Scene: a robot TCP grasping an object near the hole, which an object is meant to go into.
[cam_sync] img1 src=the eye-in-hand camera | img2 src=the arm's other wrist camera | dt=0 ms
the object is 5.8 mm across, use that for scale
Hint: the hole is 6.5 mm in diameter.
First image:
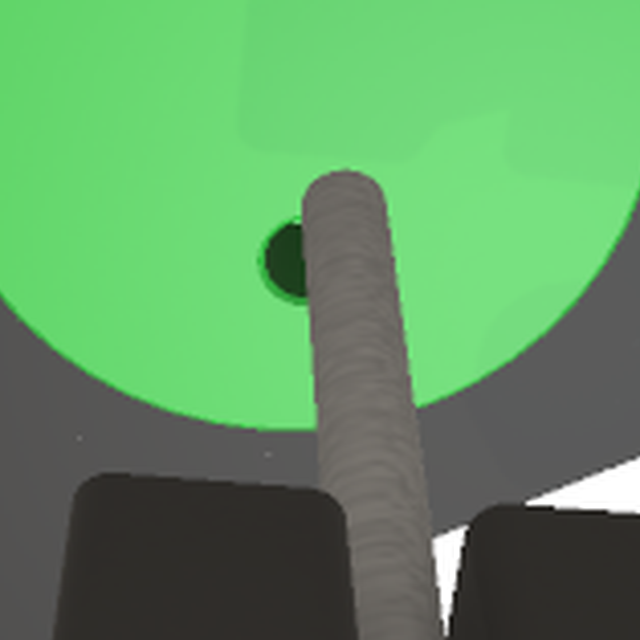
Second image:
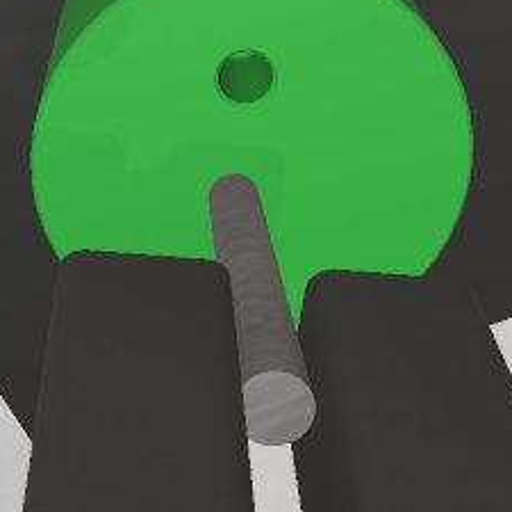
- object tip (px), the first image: [343, 206]
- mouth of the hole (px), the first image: [307, 261]
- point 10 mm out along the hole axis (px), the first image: [312, 317]
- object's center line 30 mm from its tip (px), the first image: [374, 504]
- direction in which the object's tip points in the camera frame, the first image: [-0.01, -0.64, 0.77]
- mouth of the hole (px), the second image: [245, 79]
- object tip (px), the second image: [233, 198]
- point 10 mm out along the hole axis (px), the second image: [251, 112]
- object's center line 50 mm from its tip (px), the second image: [272, 398]
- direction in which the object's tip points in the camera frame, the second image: [0.01, -0.31, 0.95]
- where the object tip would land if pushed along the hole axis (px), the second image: [228, 151]
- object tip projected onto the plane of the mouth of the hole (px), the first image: [334, 144]
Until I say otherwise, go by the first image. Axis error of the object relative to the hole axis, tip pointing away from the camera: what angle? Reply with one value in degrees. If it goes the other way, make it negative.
-11
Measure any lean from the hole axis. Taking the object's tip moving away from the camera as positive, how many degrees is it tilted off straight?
-11°
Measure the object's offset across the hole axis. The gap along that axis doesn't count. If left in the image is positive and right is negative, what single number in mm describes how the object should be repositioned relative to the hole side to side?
+3.1 mm
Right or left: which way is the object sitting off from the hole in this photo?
right
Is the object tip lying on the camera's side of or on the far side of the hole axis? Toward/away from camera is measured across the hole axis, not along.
camera's side
